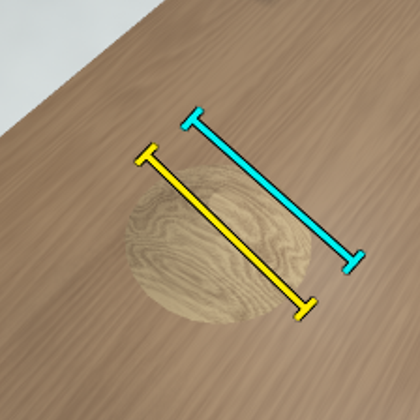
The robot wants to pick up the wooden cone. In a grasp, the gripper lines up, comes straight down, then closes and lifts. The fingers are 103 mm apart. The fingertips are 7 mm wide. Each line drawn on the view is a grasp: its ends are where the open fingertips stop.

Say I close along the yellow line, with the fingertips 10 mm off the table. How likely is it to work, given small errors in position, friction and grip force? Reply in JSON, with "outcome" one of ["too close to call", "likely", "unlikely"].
{"outcome": "unlikely"}
